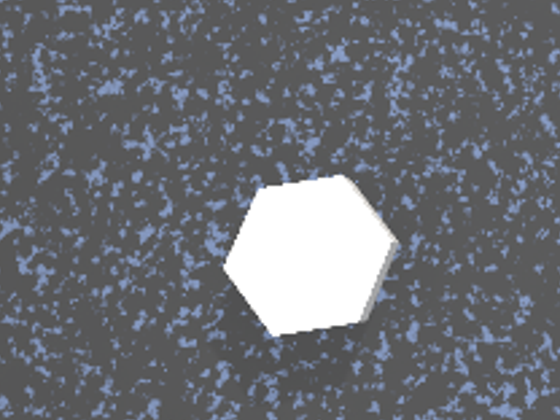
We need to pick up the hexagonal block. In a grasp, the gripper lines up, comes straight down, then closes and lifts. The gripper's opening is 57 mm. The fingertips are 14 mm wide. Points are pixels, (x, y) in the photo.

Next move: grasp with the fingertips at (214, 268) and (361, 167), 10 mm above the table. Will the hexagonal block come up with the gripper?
Yes
